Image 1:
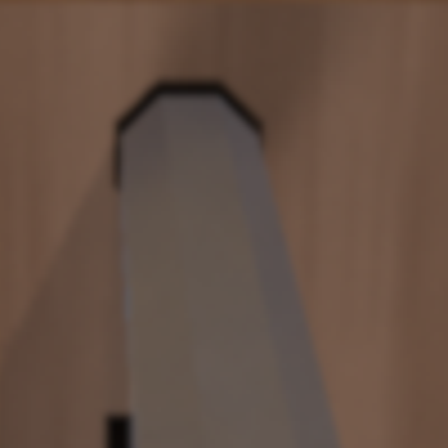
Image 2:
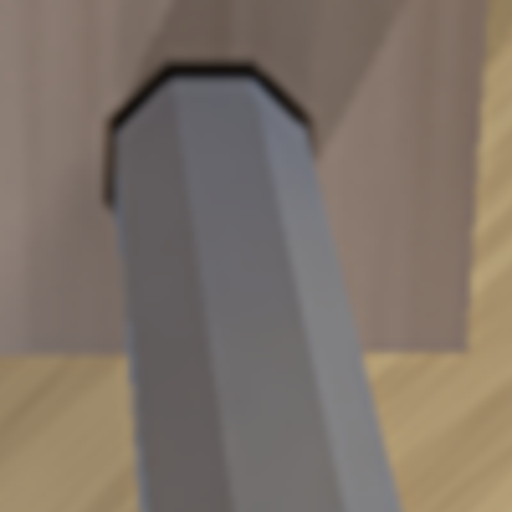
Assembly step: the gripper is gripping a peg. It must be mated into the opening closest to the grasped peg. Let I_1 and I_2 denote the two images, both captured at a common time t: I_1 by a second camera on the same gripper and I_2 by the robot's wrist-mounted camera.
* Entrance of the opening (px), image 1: (187, 153)
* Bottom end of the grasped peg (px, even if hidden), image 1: (188, 160)
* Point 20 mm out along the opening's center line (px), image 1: (196, 210)
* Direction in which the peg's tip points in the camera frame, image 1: [0.01, -0.39, 0.92]
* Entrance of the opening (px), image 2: (207, 161)
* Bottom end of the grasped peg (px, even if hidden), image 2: (209, 165)
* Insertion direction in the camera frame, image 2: [-0.02, -0.46, 0.89]
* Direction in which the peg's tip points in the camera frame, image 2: [-0.02, -0.46, 0.89]
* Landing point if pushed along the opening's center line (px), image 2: (208, 157)
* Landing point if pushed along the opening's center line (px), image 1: (187, 155)
